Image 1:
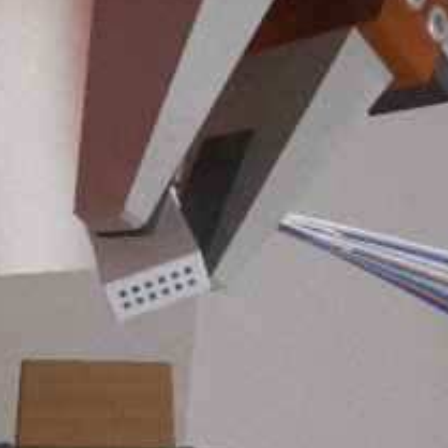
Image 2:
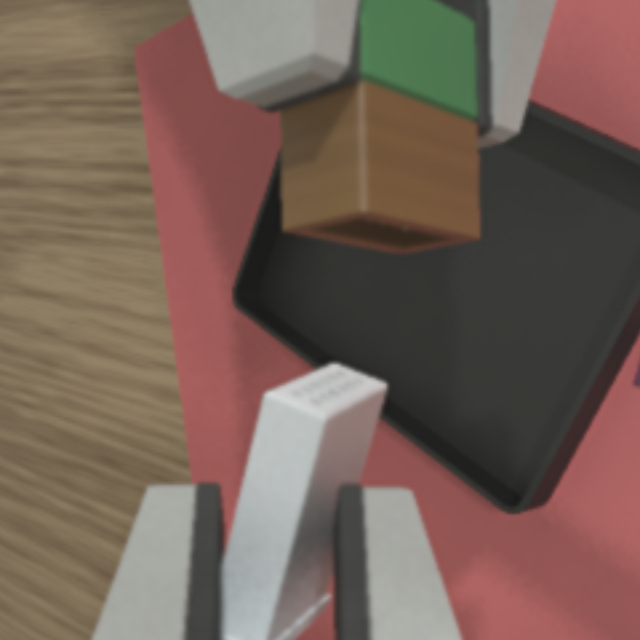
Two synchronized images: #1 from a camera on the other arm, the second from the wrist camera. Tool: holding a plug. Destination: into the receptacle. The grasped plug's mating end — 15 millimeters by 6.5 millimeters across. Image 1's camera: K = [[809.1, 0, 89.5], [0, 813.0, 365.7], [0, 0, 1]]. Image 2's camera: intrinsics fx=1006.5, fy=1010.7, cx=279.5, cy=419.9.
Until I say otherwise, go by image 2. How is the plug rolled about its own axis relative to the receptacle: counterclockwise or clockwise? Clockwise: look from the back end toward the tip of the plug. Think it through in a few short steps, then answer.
Across its tip, its midline runs from [301, 375] to [359, 399]
Matched to the receptacle, that would run from [307, 374] to [353, 400]
So it's rolled about 19° clockwise
Answer: clockwise
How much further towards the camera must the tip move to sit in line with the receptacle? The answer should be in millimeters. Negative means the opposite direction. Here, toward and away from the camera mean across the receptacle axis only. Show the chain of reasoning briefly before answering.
Image 2: tip at [329, 387], receptacle at [384, 234]
Image 1: tip at [157, 288], receptacle at [96, 382]
Let g be the gap along the axis, d the offset away from image 2's camera, and s the offset to the right in image 2
s ≈ -5.8 mm
In image 2 it looks 14.5 mm out along the axis: 0.98 g + 0.2 d + 0.01 s = 14.5
In image 1 it looks 8.6 mm across the axis (right is positive): -0.76 d - 0.65 s = 8.6
Solving: g = 16.2 mm, d = -6.4 mm
Answer: -6.4
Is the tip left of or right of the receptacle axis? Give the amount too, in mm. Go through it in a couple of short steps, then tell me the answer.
Tip at [329, 387], receptacle at [384, 234]
Gap along the axis ≈ 16.1 mm
Pushed straight in, it lands at [326, 223]
Its miss has a component of 57.1 px left
Scale that way ≈ 9.87 px/mm
Offset = 57.1 / 9.87 = 5.8 mm
Answer: left, 5.8 mm
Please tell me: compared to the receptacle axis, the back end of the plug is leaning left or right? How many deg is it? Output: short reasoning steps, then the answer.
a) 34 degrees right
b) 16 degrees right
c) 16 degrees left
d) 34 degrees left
Tip at [329, 387]
20 mm back along its center line: [283, 561]
If it were straight, that would be at [334, 592]
The difference has a component of 54.1 px left
At about 9.83 px/mm, that's 54.1 / 9.83 = 5.5 mm
Its back end leans asin(5.5 / 20) = 16° that way, so its tip points right
Answer: c
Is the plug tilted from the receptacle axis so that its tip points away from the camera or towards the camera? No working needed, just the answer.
towards
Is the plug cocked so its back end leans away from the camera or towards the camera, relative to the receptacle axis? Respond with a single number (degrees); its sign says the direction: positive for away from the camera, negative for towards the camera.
23
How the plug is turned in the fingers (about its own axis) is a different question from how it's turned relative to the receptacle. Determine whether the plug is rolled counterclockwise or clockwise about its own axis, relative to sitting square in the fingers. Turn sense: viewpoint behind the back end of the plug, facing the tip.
counterclockwise
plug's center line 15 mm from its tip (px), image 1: [142, 246]
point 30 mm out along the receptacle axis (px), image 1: [99, 213]
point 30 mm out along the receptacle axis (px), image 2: [390, 523]
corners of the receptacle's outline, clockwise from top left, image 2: [308, 229], [361, 217], [455, 239], [403, 249]
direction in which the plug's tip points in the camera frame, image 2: [0.23, -0.90, -0.37]
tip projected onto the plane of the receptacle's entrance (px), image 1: [159, 384]
